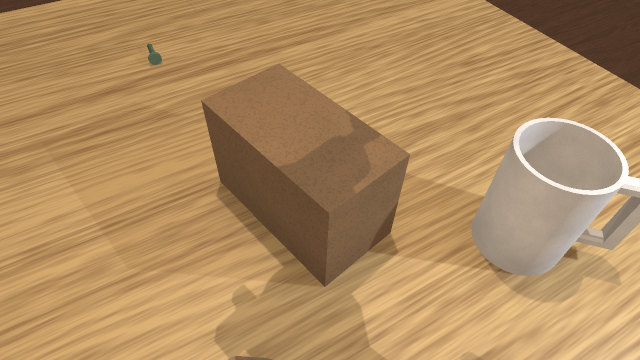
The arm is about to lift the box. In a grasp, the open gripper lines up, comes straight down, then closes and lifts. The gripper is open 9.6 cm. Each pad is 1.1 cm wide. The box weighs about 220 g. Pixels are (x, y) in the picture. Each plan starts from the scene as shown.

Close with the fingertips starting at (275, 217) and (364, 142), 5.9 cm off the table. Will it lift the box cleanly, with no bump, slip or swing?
Yes

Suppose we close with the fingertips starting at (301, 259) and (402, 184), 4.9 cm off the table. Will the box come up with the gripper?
Yes.

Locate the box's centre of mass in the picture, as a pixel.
(300, 170)
